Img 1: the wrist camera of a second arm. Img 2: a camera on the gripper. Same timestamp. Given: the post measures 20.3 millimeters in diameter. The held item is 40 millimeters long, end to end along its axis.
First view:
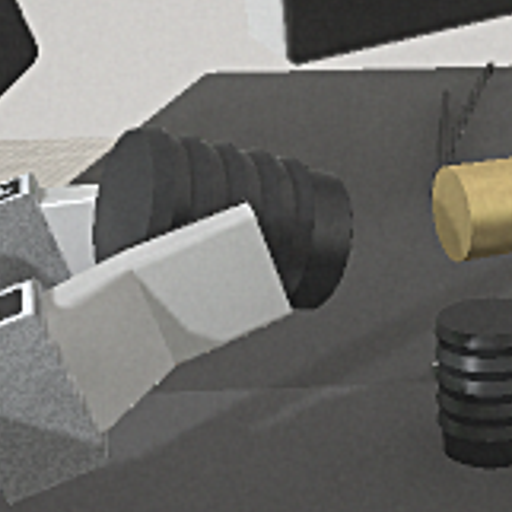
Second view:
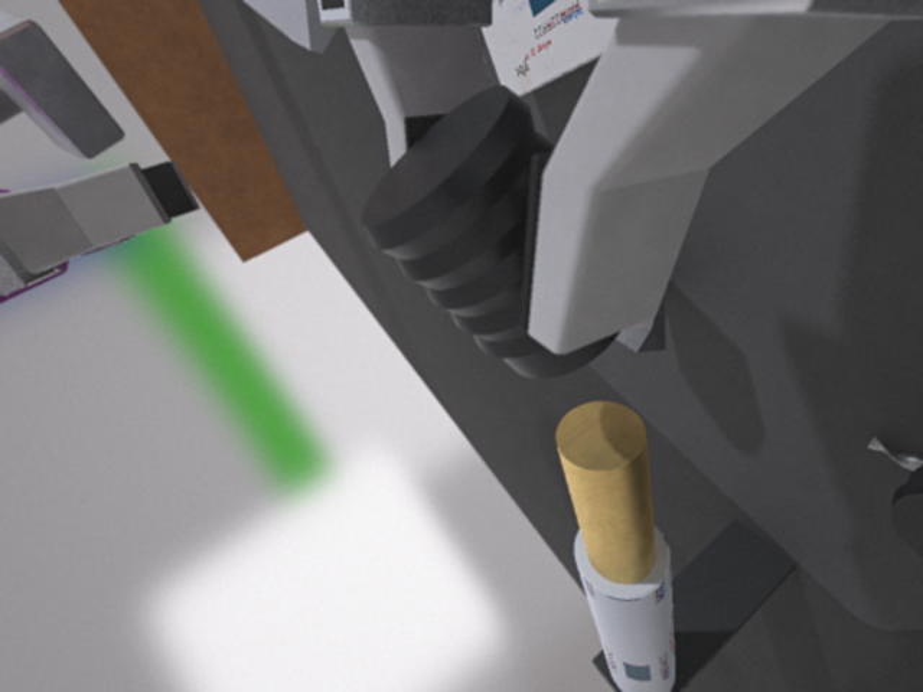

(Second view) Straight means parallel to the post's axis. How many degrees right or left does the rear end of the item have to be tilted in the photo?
21° right.

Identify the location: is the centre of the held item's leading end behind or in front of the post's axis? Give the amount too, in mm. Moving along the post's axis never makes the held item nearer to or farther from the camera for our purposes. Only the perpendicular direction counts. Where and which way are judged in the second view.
3.6 mm behind

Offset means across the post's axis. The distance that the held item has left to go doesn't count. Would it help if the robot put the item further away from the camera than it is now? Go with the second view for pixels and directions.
No

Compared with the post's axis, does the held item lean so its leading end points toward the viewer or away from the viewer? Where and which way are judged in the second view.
Away
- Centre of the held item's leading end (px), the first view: [316, 241]
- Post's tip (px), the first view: [451, 214]
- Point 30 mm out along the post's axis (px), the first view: [316, 235]
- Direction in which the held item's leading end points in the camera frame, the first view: [0.80, 0.11, 0.59]
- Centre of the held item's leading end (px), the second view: [564, 320]
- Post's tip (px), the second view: [599, 433]
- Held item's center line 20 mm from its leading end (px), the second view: [506, 250]
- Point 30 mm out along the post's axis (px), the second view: [581, 334]
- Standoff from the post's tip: 31.4 mm
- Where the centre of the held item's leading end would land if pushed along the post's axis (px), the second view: [585, 423]
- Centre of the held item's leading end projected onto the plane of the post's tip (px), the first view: [460, 219]

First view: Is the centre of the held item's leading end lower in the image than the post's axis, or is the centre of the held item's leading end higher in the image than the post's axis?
Lower

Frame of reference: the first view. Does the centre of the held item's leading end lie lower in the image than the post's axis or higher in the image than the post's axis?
Lower
